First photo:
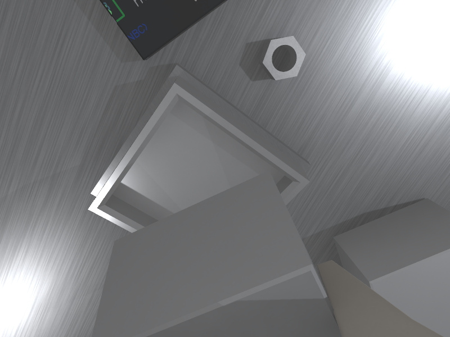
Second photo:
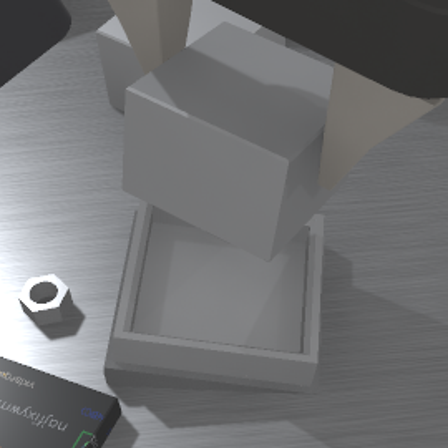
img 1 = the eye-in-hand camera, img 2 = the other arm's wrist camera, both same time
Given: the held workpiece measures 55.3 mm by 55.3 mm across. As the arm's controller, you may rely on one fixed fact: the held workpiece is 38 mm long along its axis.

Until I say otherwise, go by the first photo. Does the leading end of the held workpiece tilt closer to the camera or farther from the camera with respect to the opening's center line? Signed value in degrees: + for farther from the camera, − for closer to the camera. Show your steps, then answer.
If it were straight, the held workpiece would be seen about 43° from end-on
It's seen about 49° from end-on
Its rear end leans 49 - 43 = 6° farther from the camera, so its leading end points closer to the camera
=> -6
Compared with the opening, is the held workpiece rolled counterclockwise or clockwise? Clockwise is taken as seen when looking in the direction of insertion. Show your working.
Across its leading end, its midline runs from [161, 283] to [293, 227]
Matched to the opening, that would run from [184, 297] to [274, 207]
So it's rolled about 27° clockwise
=> Clockwise
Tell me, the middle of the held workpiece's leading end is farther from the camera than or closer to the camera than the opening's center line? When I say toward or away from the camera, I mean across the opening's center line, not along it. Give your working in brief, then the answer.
The first photo: leading end at [225, 256], opening at [197, 195]
The second photo: leading end at [238, 186], opening at [225, 272]
Let g be the gap along the axis, d the offset away from the first photo's camera, and s the offset to the right in the first photo
s ≈ 11.8 mm
In the first photo it looks 21.0 mm out along the axis: 0.53 g + 0.84 d - 0.07 s = 21.0
In the second photo it looks 0.4 mm across the axis (right is positive): 0.81 d - 0.58 s = 0.4
Solving: g = 27.0 mm, d = 8.9 mm
=> Farther
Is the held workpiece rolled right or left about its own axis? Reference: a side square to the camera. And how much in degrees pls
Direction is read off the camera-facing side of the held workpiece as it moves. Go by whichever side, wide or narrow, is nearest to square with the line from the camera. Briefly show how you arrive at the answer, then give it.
Across its leading end, its midline runs from [161, 283] to [293, 227]
Square to the camera, that would run from [152, 269] to [297, 243]
So it's rolled about 19° left
=> 19° left
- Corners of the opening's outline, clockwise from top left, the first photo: [178, 100], [294, 183], [211, 266], [103, 207]
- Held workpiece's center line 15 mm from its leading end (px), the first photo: [231, 291]
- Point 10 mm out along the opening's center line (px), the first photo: [196, 208]
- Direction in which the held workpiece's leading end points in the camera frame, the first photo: [-0.13, -0.53, 0.84]
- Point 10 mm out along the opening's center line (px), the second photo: [227, 253]
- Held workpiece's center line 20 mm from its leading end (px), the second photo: [246, 134]
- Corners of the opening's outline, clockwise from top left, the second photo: [153, 200], [310, 222], [304, 350], [129, 327]
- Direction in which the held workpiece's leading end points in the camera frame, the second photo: [-0.14, 0.65, 0.75]
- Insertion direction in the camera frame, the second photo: [-0.12, 0.54, 0.84]
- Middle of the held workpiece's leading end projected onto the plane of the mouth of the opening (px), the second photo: [230, 241]
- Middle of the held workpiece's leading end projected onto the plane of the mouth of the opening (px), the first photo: [223, 213]
